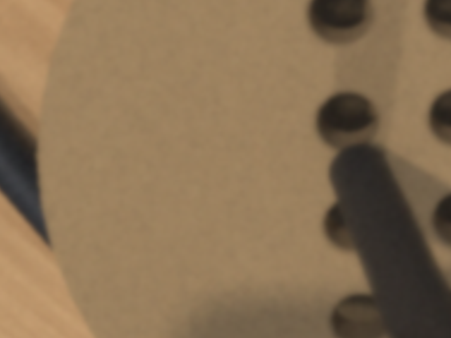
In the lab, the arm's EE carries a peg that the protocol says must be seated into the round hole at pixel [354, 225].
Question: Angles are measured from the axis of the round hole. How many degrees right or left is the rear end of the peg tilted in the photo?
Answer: 10° right.
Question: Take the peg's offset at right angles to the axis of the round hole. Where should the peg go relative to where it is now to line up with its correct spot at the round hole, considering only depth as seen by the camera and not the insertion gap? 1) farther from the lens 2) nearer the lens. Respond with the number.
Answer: 1
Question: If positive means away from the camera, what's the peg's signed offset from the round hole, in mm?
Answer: -7 mm
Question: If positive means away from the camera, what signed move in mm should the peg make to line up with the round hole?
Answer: +7 mm
